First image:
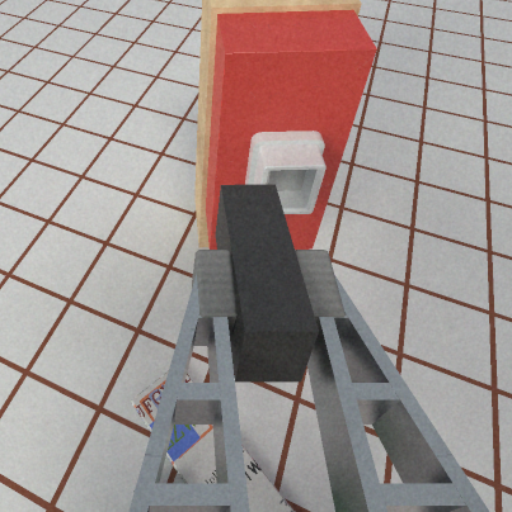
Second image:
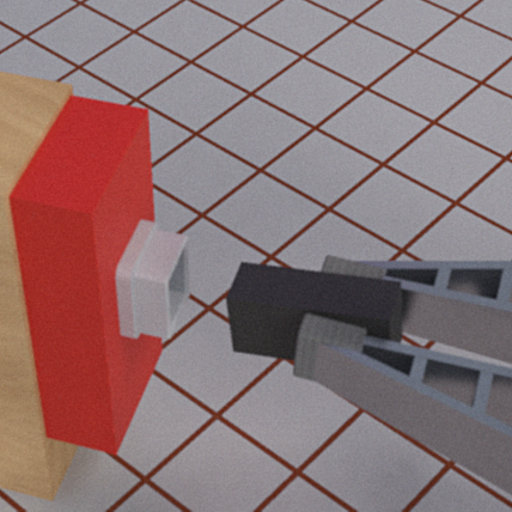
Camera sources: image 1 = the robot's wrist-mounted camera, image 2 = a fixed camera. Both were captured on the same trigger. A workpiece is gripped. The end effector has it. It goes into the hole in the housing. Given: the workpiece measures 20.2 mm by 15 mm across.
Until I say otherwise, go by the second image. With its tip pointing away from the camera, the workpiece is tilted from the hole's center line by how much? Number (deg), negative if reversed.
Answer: 4
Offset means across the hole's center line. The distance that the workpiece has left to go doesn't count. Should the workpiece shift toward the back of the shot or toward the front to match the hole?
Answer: Toward the back
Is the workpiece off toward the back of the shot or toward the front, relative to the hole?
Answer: Toward the front
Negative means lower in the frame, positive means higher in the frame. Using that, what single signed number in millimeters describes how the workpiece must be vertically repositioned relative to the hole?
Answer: +1.7 mm
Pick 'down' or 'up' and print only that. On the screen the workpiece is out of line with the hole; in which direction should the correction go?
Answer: up
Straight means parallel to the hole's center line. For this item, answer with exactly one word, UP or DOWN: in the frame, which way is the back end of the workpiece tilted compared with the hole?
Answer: UP
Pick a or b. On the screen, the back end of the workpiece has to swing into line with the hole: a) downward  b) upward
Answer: a
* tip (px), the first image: [244, 210]
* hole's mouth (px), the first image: [289, 191]
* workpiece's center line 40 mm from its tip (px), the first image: [271, 340]
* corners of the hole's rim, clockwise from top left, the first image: [271, 172], [317, 171], [306, 210], [263, 211]
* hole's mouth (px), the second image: [179, 287]
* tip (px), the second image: [237, 306]
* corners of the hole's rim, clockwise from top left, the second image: [186, 245], [187, 293], [172, 329], [169, 281]
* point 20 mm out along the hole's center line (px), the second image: [243, 301]
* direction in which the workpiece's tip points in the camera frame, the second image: [-0.94, -0.11, 0.32]
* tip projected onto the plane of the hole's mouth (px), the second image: [153, 288]
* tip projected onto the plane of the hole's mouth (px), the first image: [233, 151]
